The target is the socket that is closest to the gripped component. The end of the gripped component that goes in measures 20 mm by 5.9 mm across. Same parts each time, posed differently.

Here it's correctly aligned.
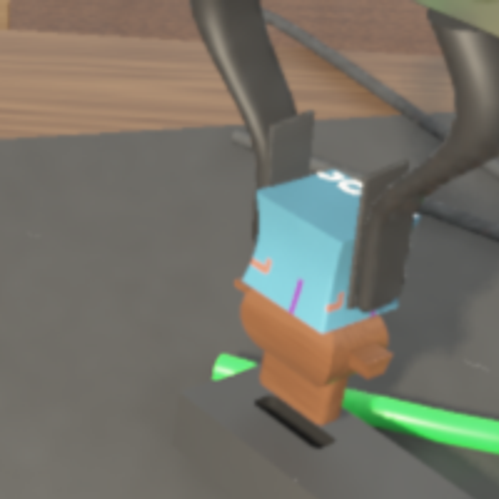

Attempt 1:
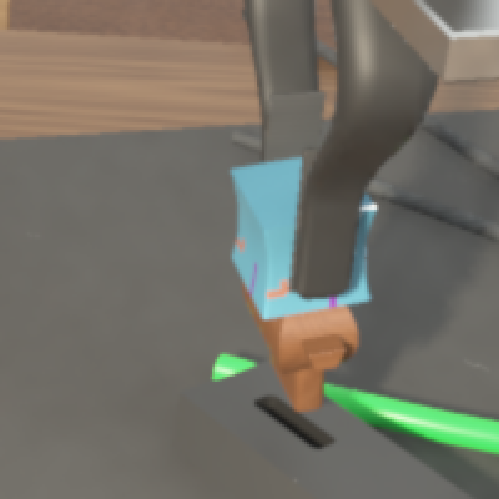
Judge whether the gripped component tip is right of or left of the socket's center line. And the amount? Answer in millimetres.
1 mm left

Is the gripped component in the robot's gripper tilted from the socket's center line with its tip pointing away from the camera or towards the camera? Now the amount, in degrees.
5° away

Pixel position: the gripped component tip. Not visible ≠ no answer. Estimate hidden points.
(296, 383)

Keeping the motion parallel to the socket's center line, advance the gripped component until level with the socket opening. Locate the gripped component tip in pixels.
(287, 424)

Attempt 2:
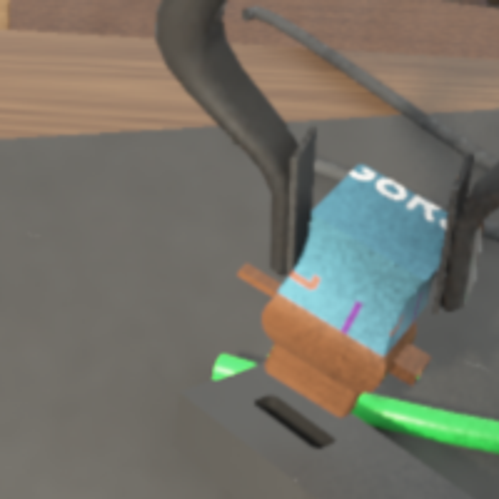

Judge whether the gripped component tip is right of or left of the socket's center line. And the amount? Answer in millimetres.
2 mm right

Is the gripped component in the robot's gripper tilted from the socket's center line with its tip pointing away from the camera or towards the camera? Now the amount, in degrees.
11° away

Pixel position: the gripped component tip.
(308, 387)

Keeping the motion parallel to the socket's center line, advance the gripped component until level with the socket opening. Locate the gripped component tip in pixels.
(300, 428)

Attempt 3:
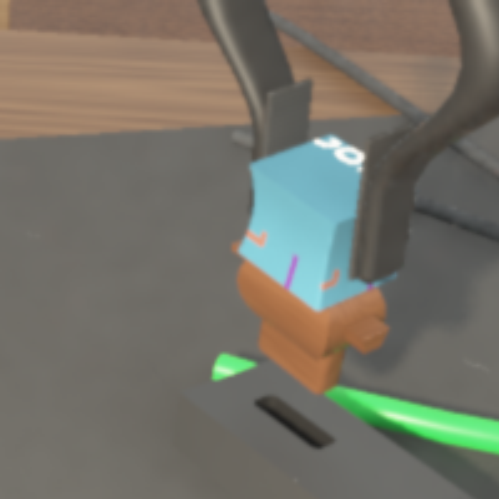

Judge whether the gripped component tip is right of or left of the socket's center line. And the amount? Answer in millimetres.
2 mm left

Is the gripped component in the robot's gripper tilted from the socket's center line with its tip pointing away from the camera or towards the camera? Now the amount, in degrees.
6° away

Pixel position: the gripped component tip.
(296, 366)

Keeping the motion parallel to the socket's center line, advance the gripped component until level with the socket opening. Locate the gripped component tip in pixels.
(287, 411)

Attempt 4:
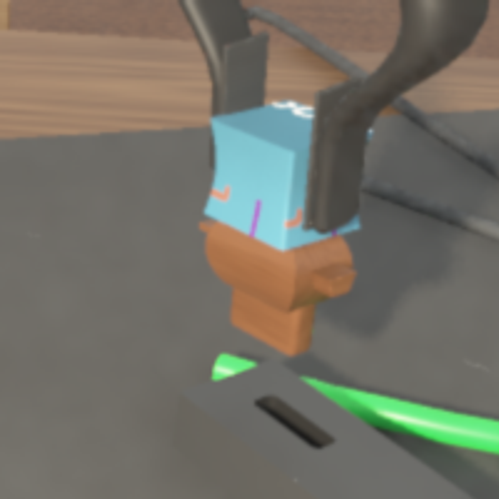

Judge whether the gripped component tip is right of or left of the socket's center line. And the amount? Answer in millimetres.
8 mm left

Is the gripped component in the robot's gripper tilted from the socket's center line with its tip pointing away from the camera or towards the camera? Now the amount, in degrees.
4° towards

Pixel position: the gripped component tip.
(269, 335)

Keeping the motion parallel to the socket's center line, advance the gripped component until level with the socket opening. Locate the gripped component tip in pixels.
(258, 397)
